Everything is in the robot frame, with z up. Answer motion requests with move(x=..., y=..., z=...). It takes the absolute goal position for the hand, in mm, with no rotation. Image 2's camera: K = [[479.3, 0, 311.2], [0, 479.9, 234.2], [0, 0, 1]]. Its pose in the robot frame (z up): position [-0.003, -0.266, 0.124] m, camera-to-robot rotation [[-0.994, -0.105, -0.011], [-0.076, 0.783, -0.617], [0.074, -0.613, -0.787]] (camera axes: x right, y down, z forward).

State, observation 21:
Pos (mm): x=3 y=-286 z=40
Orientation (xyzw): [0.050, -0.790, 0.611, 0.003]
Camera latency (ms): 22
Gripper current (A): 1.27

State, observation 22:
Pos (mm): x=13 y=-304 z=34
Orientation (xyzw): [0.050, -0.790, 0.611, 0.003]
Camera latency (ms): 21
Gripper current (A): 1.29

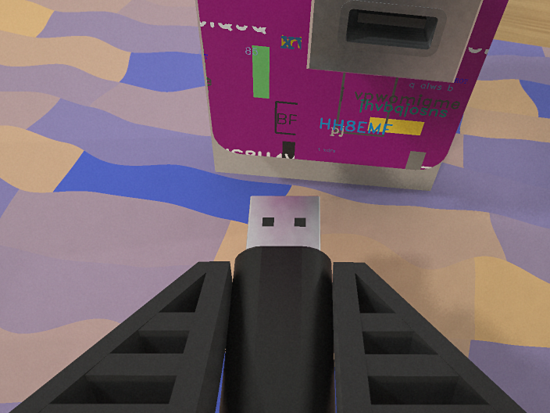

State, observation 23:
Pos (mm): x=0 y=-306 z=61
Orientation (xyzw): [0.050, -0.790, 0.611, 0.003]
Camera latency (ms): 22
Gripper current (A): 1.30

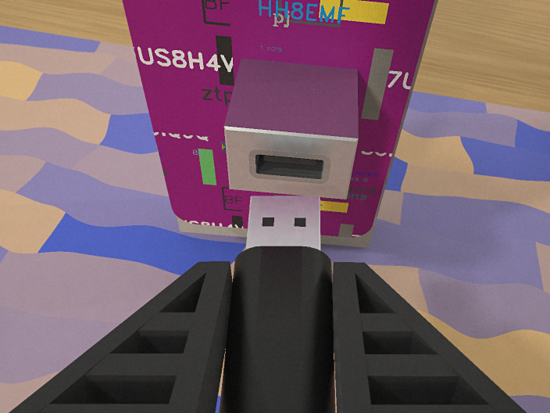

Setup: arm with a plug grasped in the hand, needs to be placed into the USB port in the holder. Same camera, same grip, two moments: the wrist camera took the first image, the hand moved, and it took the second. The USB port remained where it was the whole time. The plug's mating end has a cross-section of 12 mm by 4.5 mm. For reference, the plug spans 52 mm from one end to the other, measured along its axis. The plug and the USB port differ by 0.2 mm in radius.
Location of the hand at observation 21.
x=3 y=-286 z=40

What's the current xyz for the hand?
x=0 y=-306 z=61

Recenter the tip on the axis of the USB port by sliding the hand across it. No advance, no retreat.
move(x=0, y=-306, z=63)
